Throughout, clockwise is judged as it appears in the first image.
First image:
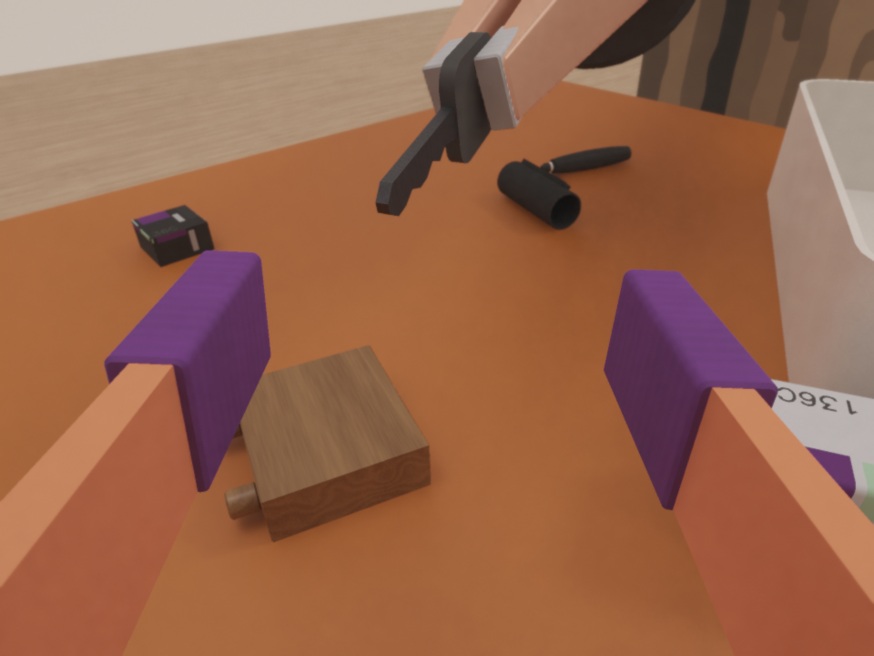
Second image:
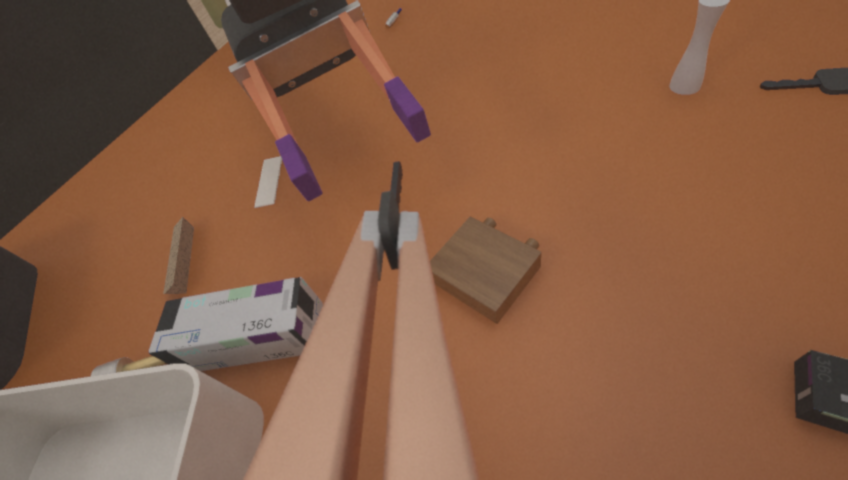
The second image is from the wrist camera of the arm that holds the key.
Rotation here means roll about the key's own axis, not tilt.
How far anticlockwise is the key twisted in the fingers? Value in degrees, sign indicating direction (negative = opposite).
-12
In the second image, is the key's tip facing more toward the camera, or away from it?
Away
